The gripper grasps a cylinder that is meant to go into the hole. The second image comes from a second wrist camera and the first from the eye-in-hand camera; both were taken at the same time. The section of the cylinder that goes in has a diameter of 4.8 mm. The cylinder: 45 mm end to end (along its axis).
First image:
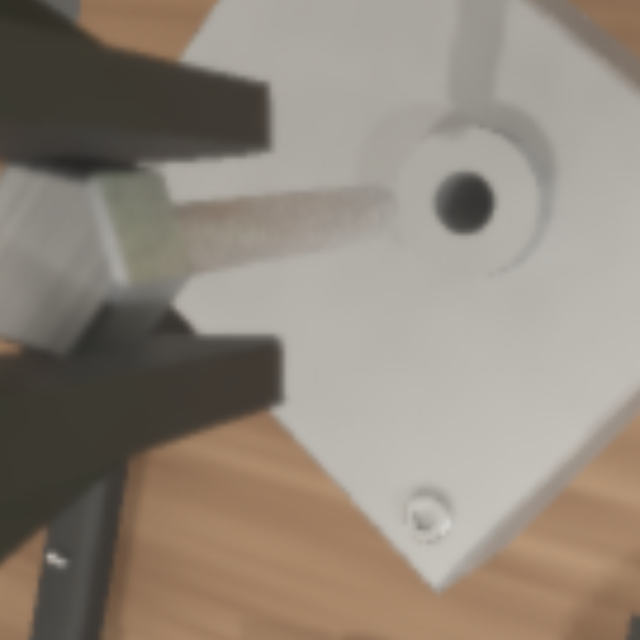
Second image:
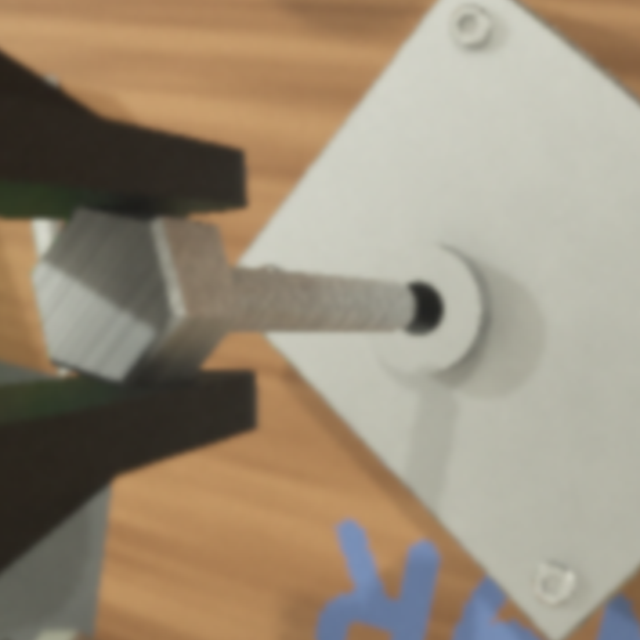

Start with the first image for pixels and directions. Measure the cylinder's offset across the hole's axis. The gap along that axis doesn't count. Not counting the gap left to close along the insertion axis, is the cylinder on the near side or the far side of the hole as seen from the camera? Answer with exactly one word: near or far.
far

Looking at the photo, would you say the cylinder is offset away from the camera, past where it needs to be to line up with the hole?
Yes

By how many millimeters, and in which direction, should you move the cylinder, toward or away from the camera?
2.7 mm toward the camera

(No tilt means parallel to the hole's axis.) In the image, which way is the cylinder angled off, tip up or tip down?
Tip up

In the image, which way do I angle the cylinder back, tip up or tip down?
Tip down

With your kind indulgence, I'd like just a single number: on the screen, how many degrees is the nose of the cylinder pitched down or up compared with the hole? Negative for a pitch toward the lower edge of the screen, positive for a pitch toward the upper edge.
+2°
